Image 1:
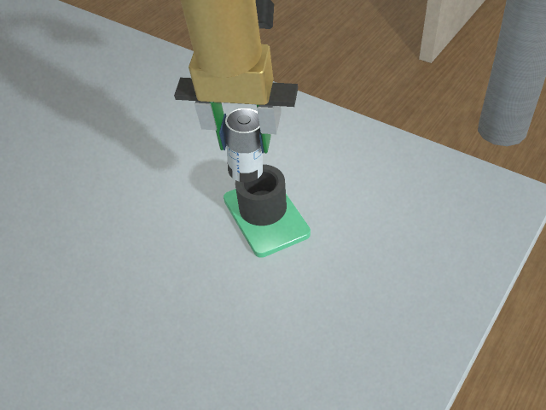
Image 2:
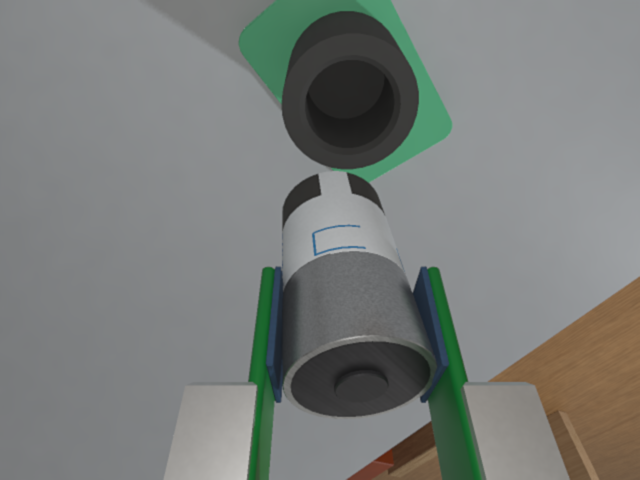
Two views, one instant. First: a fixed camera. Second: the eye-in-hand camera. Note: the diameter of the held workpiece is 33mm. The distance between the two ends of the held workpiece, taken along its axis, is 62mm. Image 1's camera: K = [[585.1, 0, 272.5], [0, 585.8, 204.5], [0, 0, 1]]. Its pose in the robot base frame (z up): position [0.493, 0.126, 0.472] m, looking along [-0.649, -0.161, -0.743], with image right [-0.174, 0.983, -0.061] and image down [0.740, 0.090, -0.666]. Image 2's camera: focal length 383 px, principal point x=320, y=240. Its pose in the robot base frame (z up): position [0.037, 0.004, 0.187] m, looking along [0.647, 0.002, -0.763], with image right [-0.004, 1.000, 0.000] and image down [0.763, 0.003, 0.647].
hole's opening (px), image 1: x=260, y=181
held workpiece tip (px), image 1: x=245, y=169
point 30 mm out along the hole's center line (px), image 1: x=257, y=160
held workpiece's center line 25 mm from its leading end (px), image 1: x=244, y=150
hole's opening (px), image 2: x=349, y=109
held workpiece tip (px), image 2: x=331, y=214
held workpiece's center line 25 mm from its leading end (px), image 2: x=340, y=266
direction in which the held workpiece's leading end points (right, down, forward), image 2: [-0.08, -0.64, 0.76]
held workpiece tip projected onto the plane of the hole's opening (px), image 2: x=329, y=160
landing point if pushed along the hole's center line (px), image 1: x=249, y=196
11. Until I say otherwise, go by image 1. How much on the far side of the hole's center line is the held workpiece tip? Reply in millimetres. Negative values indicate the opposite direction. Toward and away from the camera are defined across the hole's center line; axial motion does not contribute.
-18
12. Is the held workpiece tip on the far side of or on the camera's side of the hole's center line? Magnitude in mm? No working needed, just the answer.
18 mm to the camera's side
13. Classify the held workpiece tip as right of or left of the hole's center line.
left
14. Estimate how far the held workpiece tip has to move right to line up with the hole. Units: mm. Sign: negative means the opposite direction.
13
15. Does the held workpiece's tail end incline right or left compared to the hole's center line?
right
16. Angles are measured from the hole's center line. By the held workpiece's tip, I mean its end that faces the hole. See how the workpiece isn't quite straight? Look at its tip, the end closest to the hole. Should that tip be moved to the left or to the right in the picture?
Right
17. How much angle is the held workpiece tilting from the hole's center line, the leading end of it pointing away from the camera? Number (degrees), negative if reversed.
1
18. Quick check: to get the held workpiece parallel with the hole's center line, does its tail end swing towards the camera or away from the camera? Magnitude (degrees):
1° away
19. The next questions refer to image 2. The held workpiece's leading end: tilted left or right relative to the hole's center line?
left
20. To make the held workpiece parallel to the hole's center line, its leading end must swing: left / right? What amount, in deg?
4° right
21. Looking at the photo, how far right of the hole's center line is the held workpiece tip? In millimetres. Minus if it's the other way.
-10
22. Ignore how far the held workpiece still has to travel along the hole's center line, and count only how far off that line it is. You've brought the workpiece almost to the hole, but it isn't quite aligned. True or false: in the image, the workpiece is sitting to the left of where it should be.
True
